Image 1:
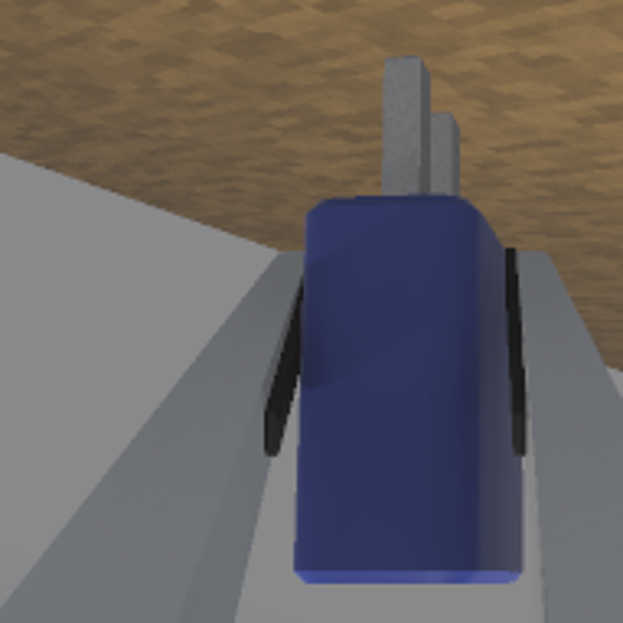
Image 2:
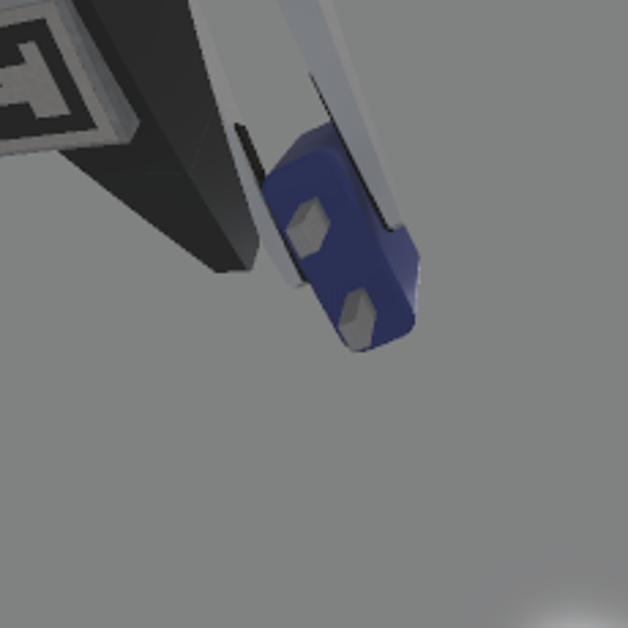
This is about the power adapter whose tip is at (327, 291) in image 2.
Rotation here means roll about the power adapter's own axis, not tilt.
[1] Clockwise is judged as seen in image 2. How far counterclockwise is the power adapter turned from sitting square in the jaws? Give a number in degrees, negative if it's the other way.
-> -8
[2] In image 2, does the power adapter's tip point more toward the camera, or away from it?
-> Toward
